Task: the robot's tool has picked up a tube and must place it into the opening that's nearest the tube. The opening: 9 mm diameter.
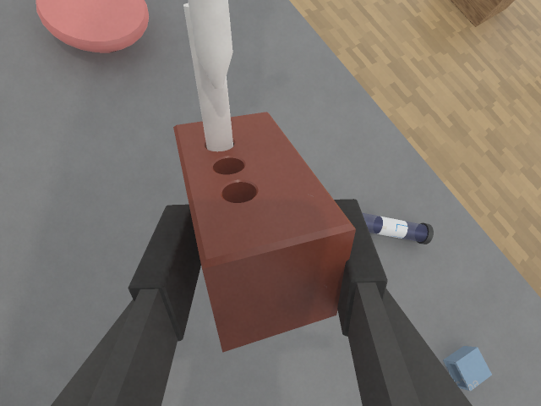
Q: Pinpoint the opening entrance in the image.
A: [228, 164]
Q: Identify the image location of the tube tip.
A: [218, 87]
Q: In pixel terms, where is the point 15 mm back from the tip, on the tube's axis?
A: [210, 16]
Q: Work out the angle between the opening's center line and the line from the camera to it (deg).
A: 57 degrees
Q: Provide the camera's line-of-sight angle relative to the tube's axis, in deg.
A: 79 degrees
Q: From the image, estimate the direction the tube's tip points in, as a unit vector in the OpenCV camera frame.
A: [0.03, 0.85, 0.53]
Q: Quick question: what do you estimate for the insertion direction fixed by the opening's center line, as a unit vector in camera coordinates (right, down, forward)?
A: [0.00, 0.76, 0.65]
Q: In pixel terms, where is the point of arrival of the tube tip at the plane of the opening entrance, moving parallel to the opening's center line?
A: [227, 164]
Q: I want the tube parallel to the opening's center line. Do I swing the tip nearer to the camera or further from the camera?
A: further
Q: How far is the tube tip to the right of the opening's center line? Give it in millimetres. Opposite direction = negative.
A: -0.2
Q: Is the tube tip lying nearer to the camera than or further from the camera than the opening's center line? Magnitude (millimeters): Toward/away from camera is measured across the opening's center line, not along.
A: nearer, 0.1 mm
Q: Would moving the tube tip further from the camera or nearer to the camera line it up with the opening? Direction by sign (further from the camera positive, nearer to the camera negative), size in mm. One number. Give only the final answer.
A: 0.1
